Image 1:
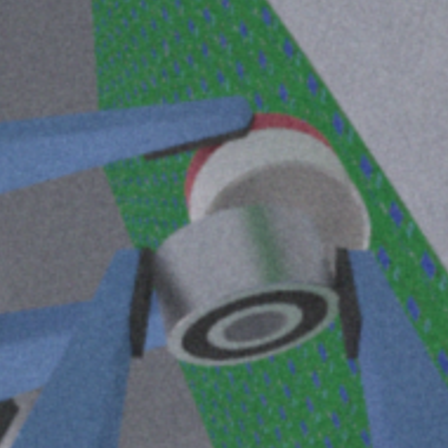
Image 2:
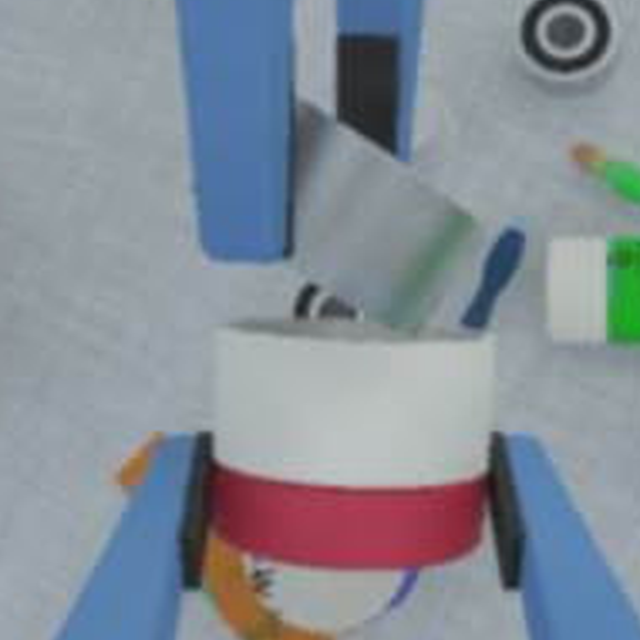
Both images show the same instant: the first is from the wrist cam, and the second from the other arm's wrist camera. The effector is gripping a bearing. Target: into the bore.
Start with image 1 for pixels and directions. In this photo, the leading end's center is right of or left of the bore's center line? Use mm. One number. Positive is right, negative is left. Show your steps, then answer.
Leading end at x=234, y=252, bore at x=284, y=241
Gap along the axis ≈ 9.9 mm
Pushed straight in, it lands at x=228, y=231
Its miss has a component of 50.2 px left
Scale that way ≈ 4.44 px/mm
Offset = 50.2 / 4.44 = 11.3 mm
Answer: -11.3
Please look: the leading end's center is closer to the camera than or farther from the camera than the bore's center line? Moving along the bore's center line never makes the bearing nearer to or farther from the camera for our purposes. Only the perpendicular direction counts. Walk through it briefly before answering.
Image 1: leading end at x=234, y=252, bore at x=284, y=241
Image 2: leading end at x=303, y=260, bore at x=356, y=329
Let g be the gap along the axis, d the offset away from image 1's camera, and s the offset to the right in image 1
s ≈ -11.3 mm
In image 1 it looks -1.6 mm out along the axis: 0.51 g + 0.86 d + 0.05 s = -1.6
In image 2 it looks 9.0 mm out along the axis: 1.0 g + 0.08 s = 9.0
Solving: g = 9.9 mm, d = -7.1 mm
Answer: closer
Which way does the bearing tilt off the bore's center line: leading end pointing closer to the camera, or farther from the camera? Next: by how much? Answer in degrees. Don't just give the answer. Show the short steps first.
If it were straight, the bearing would be seen about 30° from end-on
It's seen about 62° from end-on
Its back end leans 62 - 30 = 32° farther from the camera, so its leading end points closer to the camera
Answer: closer, 32°
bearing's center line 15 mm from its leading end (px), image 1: x=252, y=314
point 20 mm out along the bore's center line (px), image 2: x=363, y=190
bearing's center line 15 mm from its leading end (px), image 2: x=366, y=168
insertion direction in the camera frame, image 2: [-0.04, 0.98, 0.19]
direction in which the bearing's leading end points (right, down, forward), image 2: [-0.56, 0.80, 0.21]
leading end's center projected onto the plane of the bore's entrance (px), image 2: x=300, y=333
